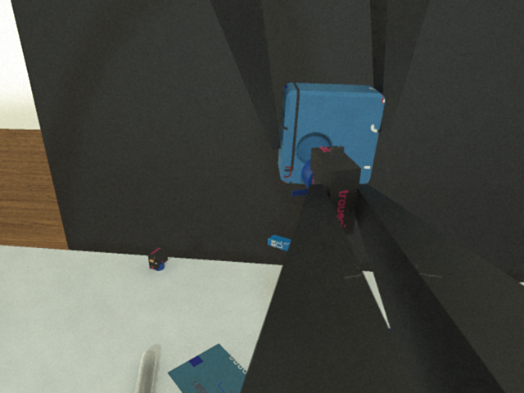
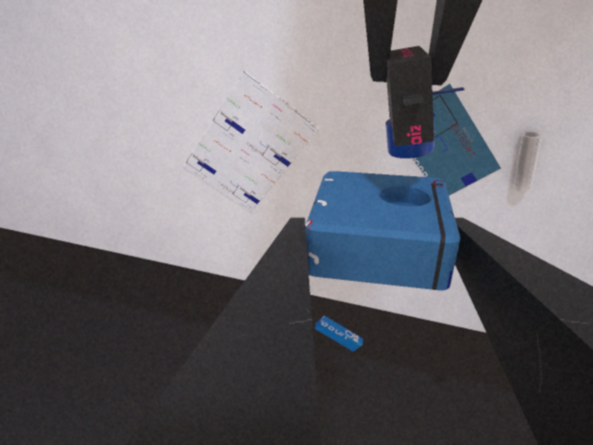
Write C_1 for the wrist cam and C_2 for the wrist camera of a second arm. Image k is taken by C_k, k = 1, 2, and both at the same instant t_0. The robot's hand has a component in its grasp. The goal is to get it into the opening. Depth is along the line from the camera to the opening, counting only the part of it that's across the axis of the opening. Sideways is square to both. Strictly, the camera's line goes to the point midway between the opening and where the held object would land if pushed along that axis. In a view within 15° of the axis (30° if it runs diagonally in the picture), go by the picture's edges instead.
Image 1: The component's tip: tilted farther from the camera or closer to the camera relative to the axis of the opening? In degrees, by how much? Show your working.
Tip at (316, 171)
20 mm back along its center line: (335, 195)
If it were straight, that would be at (326, 195)
The difference has a component of 3.9 px farther from the camera
At about 2.5 px/mm, that's 3.9 / 2.5 = 1.6 mm
Its back end leans asin(1.6 / 20) = 5° that way, so its tip points closer to the camera
=> closer, 5 degrees
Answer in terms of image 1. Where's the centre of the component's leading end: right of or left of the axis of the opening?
left
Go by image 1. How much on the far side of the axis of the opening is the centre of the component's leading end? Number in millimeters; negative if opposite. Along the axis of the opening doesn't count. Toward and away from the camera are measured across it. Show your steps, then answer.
Image 1: tip at (316, 171), opening at (314, 150)
Image 2: tip at (411, 150), opening at (404, 194)
Let g be the gap along the axis, d the offset away from image 1's camera, and s the offset to the right in image 1
s ≈ -2.4 mm
In image 1 it looks 8.0 mm out along the axis: 0.39 g + 0.92 d + 0.02 s = 8.0
In image 2 it looks 12.7 mm out along the axis: 0.91 g + 0.35 d - 0.21 s = 12.7
Solving: g = 12.0 mm, d = 3.7 mm
=> 3.7
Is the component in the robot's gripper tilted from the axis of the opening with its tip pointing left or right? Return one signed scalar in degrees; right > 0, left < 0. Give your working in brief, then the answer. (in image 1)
Tip at (316, 171)
20 mm back along its center line: (335, 195)
If it were straight, that would be at (326, 195)
The difference has a component of 9.0 px right
At about 2.92 px/mm, that's 9.0 / 2.92 = 3.1 mm
Its back end leans asin(3.1 / 20) = 9° that way, so its tip points left
=> -9
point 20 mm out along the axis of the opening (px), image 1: (322, 169)
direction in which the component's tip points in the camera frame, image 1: [-0.20, -0.47, 0.86]
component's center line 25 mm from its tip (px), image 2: (405, 60)
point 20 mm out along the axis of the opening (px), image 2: (413, 127)
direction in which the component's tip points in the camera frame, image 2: [0.18, 0.88, 0.44]
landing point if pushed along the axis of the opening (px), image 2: (406, 188)
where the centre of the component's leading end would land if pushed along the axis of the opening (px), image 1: (312, 159)
